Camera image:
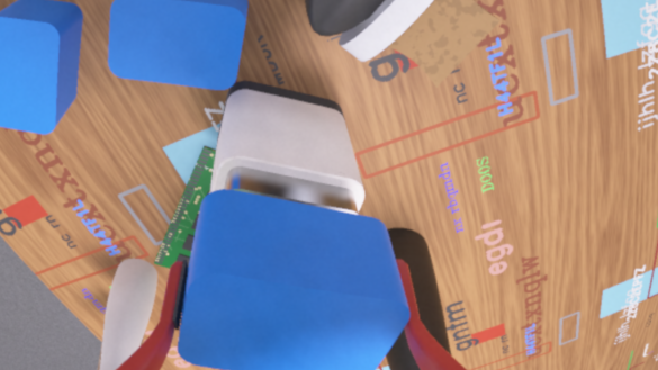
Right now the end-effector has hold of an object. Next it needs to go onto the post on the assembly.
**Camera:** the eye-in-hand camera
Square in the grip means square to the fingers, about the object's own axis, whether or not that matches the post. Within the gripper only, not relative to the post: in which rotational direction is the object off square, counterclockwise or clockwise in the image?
Clockwise

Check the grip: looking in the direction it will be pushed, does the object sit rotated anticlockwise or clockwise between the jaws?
It sits rotated clockwise between the jaws.

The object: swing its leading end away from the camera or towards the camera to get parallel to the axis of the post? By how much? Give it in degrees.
Away, 0.1°

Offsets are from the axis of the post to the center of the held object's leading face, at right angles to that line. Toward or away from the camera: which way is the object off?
Toward the camera

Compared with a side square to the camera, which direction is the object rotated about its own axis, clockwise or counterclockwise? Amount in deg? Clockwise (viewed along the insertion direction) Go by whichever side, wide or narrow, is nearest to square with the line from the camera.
Clockwise, 17.4°

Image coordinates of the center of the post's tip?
(285, 234)

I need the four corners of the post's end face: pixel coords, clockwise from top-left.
(227, 186), (363, 213), (335, 274), (211, 253)

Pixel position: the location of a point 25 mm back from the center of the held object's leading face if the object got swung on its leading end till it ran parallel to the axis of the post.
(290, 331)

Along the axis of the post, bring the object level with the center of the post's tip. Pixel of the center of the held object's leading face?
(283, 188)
